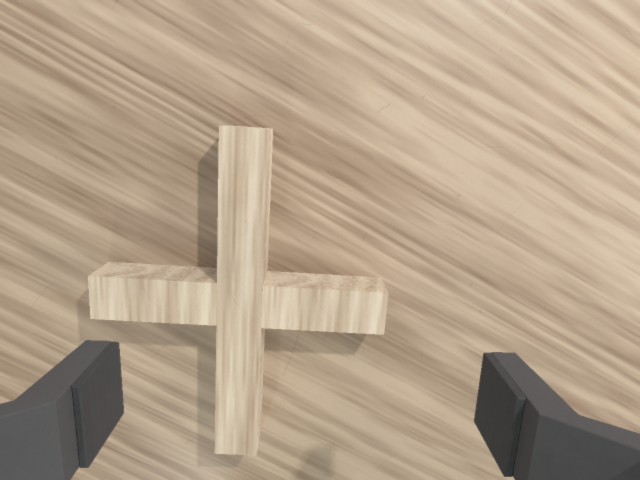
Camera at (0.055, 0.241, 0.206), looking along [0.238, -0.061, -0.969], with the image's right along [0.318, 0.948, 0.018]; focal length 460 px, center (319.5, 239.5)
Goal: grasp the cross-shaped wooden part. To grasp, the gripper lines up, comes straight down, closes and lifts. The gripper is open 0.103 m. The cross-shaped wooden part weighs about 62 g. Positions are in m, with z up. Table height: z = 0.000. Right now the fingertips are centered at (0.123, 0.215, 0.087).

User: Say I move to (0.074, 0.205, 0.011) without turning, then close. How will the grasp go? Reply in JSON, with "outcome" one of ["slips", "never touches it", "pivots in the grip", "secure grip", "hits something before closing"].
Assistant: {"outcome": "secure grip"}

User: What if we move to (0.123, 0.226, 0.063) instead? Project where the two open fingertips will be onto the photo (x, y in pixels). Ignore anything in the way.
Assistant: (180, 330) and (483, 339)

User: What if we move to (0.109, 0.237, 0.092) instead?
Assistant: (166, 319) and (548, 331)

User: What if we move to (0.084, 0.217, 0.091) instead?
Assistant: (58, 255) and (455, 268)
